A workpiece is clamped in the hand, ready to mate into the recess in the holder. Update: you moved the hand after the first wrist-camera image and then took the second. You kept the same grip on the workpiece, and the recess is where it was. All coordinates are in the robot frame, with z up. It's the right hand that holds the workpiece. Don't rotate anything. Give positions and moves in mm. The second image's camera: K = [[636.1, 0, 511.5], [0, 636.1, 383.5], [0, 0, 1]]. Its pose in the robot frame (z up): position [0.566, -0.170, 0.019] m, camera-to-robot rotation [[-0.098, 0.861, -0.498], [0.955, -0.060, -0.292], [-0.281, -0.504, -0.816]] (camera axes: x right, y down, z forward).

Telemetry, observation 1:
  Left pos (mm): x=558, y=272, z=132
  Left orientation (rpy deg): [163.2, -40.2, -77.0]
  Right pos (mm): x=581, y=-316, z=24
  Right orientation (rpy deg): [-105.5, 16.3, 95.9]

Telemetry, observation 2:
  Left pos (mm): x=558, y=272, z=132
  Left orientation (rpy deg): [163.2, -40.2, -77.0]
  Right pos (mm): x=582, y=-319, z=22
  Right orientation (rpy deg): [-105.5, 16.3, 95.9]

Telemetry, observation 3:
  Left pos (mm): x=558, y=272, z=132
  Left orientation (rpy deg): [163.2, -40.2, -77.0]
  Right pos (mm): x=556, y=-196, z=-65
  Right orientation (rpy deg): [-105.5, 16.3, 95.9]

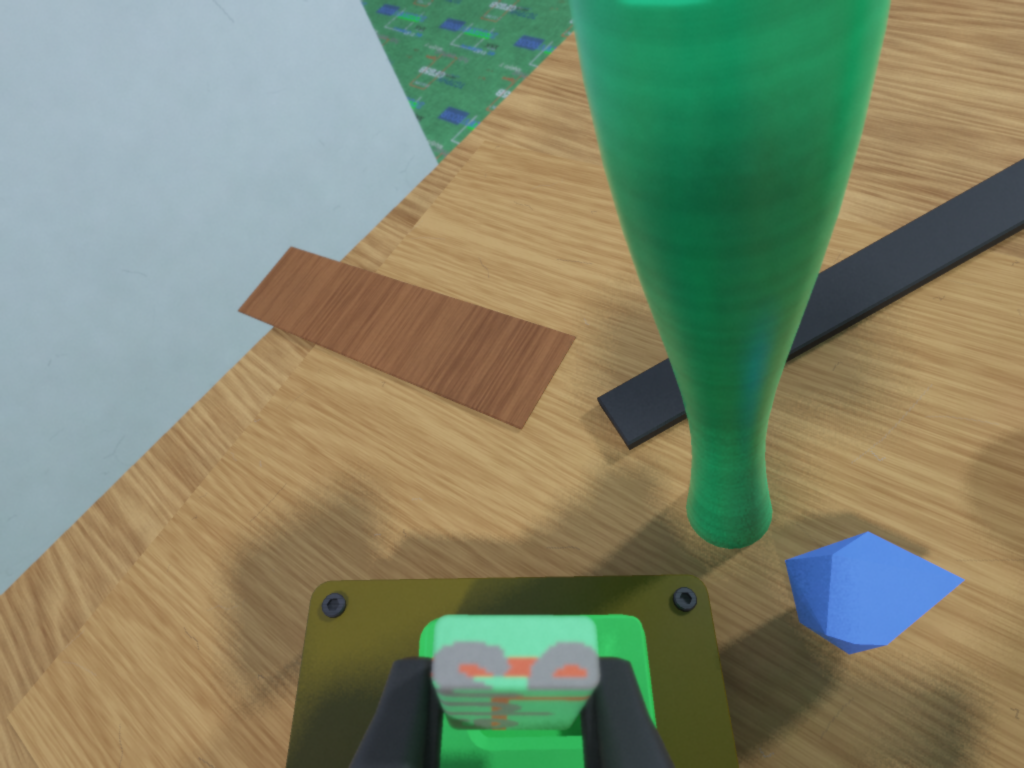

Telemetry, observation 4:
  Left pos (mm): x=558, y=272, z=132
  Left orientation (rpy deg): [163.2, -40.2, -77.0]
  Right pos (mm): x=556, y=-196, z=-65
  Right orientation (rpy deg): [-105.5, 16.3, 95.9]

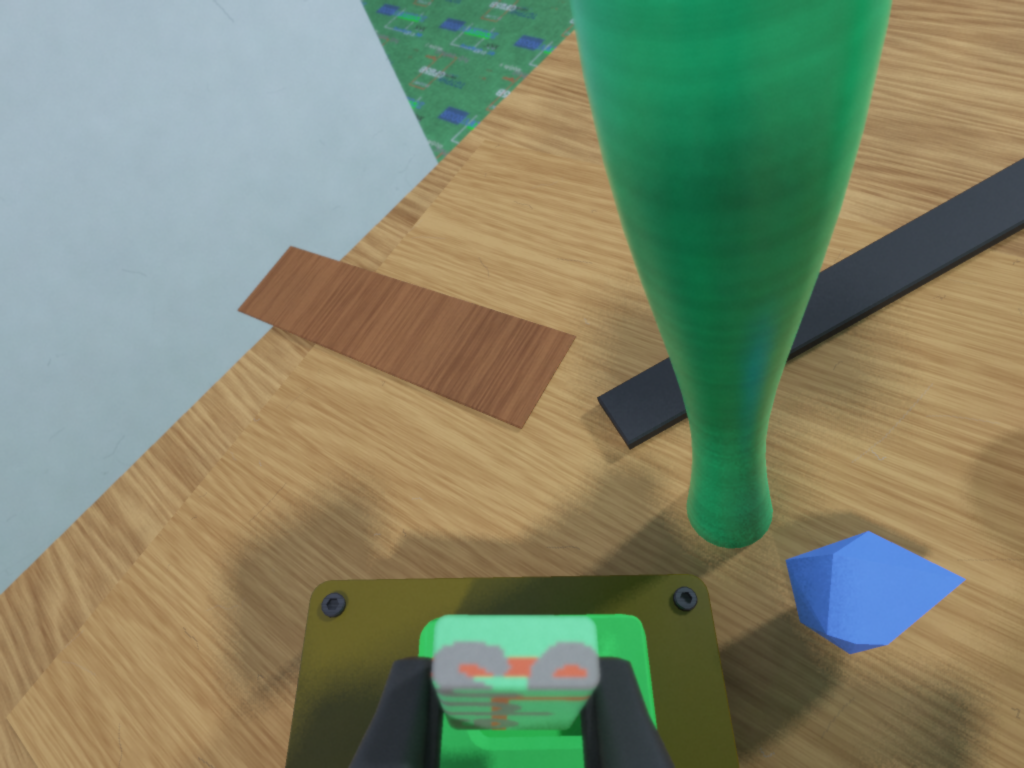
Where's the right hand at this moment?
x=556, y=-196, z=-65
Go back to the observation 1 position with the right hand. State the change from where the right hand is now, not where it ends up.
x=25, y=-120, z=89
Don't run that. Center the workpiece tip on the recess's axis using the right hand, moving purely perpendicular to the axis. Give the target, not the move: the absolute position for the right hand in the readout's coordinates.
x=555, y=-192, z=-66
